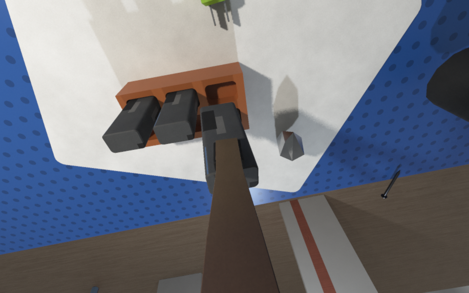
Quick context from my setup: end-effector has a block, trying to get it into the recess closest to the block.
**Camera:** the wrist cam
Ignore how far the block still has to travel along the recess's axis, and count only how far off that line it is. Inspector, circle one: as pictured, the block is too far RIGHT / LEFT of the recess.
Left

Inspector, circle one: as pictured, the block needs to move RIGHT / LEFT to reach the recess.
Right

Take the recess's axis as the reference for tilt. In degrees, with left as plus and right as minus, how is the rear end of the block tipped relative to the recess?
-5°
